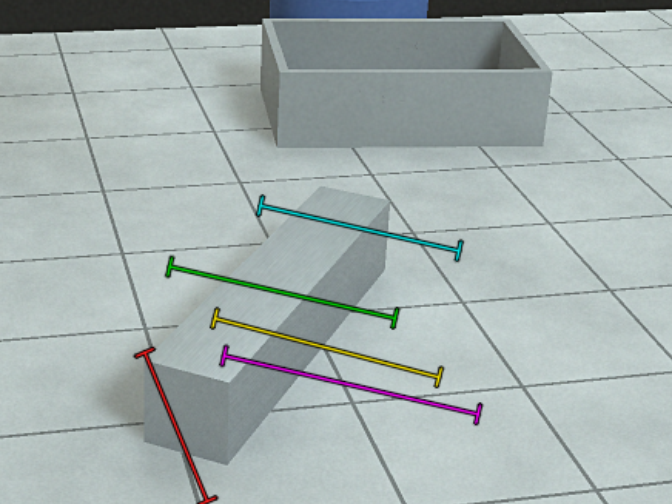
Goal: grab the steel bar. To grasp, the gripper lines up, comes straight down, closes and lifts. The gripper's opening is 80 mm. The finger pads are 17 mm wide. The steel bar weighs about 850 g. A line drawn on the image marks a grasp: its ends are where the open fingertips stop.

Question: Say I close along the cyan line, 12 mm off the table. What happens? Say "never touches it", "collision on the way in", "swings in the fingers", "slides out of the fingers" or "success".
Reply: swings in the fingers
